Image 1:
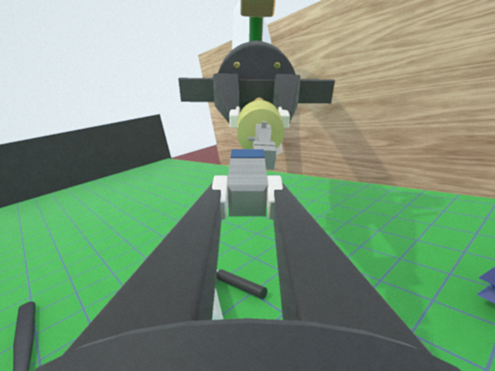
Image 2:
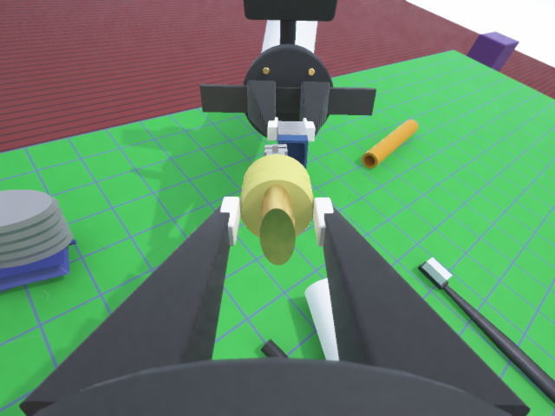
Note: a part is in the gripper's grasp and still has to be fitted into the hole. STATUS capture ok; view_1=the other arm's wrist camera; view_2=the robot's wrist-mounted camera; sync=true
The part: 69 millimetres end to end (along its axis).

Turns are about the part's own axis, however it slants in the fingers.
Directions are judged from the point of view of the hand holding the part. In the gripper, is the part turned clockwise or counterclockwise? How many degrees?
Counterclockwise, 2.6°
